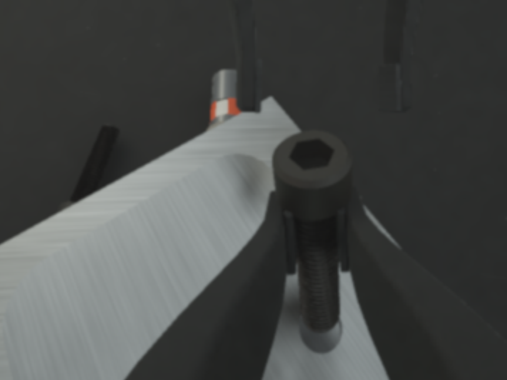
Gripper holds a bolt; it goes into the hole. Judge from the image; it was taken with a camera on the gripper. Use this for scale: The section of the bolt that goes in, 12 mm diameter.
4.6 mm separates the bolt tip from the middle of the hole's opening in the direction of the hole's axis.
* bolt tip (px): x=320, y=313
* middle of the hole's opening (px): x=320, y=327
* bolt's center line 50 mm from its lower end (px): x=314, y=196
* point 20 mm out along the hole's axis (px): x=328, y=311
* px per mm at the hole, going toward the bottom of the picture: 3.9
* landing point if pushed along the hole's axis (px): x=319, y=316
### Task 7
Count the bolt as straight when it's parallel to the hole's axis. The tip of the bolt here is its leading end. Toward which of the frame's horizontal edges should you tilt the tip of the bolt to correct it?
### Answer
Toward the top edge
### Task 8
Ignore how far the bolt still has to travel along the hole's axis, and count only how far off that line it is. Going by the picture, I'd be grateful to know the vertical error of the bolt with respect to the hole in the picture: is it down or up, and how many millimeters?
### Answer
Up, 2.8 mm
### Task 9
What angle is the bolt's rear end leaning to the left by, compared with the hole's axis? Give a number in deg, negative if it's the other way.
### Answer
7
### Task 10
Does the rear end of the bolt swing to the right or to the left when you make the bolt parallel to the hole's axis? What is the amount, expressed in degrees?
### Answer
right, 7°
